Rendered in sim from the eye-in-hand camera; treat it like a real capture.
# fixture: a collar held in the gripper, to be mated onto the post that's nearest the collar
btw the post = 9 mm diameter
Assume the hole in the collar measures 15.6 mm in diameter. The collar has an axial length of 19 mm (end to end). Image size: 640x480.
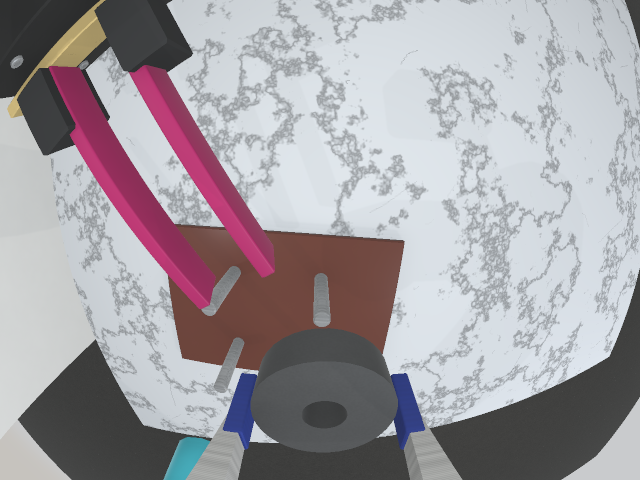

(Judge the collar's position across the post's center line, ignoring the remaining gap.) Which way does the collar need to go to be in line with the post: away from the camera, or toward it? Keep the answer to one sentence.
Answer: It needs to go toward the camera.
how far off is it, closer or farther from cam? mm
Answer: farther, 3.0 mm
